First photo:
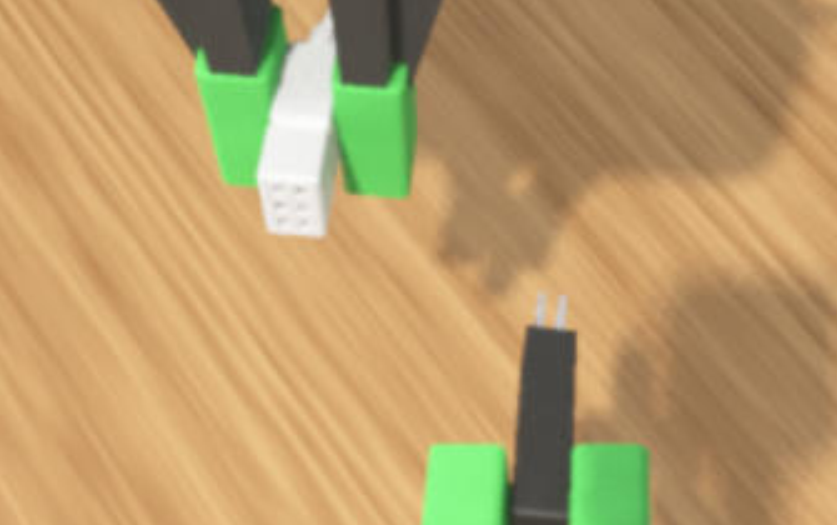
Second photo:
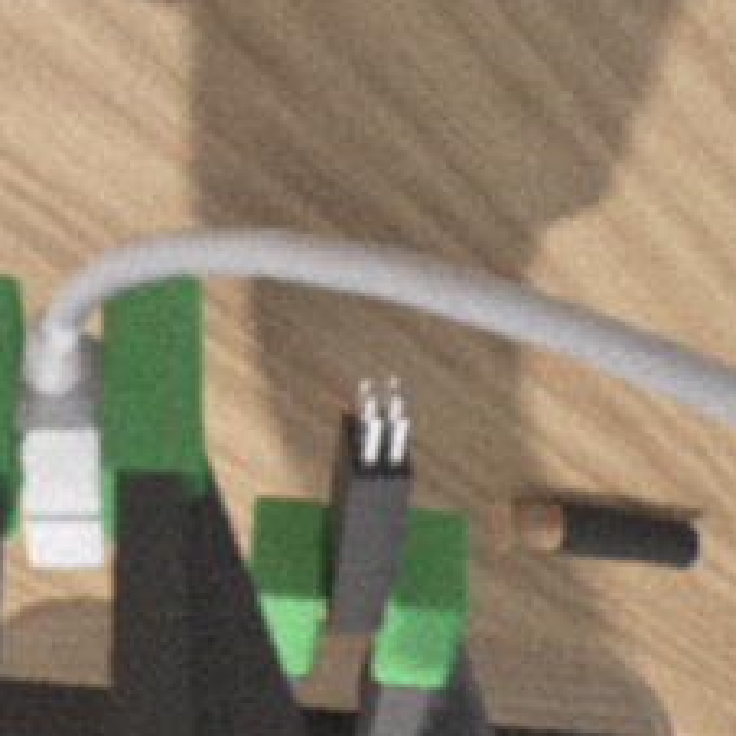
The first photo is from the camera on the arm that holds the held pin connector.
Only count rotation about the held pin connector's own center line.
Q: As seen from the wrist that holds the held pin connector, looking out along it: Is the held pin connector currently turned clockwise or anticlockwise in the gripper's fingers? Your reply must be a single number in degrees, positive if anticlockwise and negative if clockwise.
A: -9
